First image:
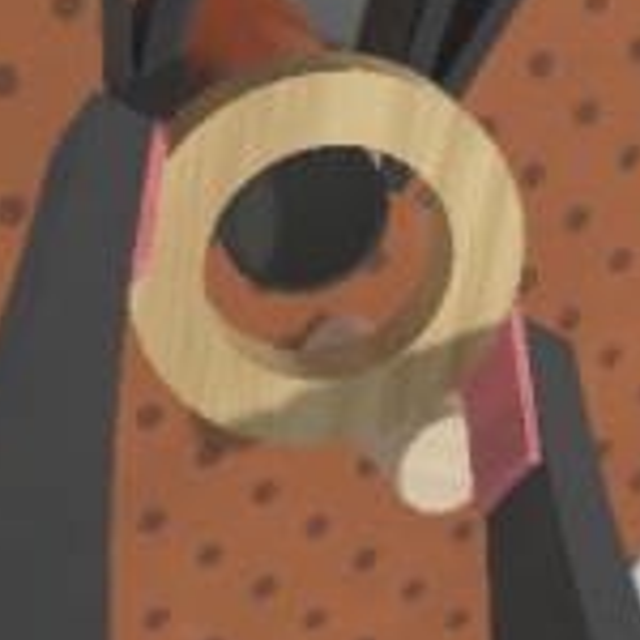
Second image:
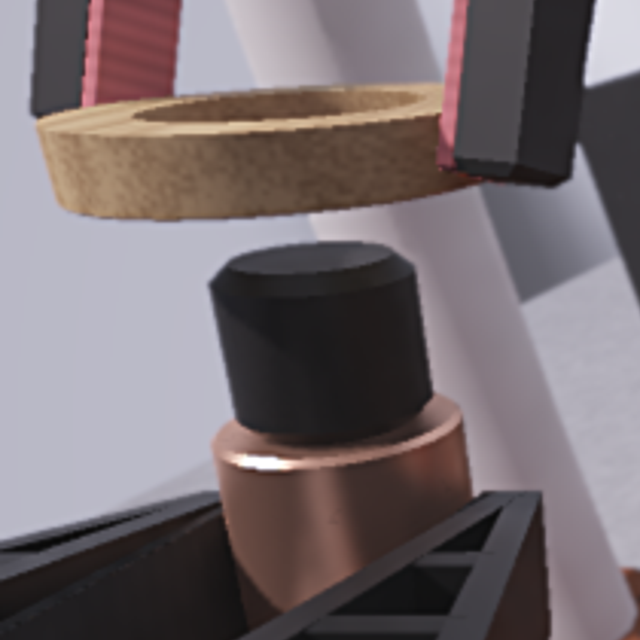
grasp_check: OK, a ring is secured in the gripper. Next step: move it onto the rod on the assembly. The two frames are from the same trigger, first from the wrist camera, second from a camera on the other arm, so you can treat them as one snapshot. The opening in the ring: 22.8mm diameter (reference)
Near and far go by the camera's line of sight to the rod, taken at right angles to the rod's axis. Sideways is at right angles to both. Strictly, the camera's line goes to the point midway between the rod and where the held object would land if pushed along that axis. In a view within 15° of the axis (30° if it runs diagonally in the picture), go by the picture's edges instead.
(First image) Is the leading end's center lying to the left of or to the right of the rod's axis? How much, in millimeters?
0.0 mm
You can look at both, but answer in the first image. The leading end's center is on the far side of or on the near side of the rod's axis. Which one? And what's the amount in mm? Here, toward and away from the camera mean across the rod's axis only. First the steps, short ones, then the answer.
The first image: leading end at [314, 238], rod at [307, 221]
The second image: leading end at [301, 180], rod at [311, 256]
Let g be the gap along the axis, d the offset away from the first image's camera, and s the offset to the right in the first image
s ≈ 0.0 mm
In the first image it looks 1.7 mm out along the axis: 0.41 g + 0.91 d = 1.7
In the second image it looks 6.7 mm out along the axis: 0.98 g + 0.2 d - 0.03 s = 6.7
Solving: g = 7.1 mm, d = -1.3 mm
=> 1.3 mm to the near side
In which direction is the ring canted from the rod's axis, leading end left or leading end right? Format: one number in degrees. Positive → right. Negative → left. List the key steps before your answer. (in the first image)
Leading end at [314, 238]
10 mm back along its center line: [339, 281]
If it were straight, that would be at [335, 282]
The difference has a component of 4.0 px right
At about 11.56 px/mm, that's 4.0 / 11.56 = 0.3 mm
Its rear end leans asin(0.3 / 10) = 2° that way, so its leading end points left
=> -2
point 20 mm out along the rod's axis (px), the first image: [348, 309]
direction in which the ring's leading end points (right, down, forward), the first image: [-0.21, -0.35, 0.91]
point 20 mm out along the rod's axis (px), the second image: [272, 28]
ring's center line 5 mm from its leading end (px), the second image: [289, 122]
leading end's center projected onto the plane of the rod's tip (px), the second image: [315, 259]
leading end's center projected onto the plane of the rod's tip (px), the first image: [301, 209]
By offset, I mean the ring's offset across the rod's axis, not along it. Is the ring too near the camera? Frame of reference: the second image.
Yes
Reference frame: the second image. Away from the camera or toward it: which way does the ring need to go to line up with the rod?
away
